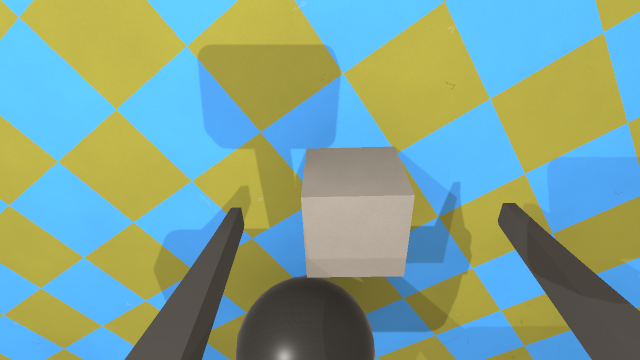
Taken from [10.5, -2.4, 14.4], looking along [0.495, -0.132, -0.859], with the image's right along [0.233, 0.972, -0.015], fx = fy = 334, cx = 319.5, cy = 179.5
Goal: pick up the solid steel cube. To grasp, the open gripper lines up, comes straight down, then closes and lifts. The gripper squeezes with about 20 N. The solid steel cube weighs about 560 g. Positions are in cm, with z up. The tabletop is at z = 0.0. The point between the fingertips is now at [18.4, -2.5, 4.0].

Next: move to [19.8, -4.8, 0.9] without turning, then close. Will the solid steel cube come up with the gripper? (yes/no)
yes
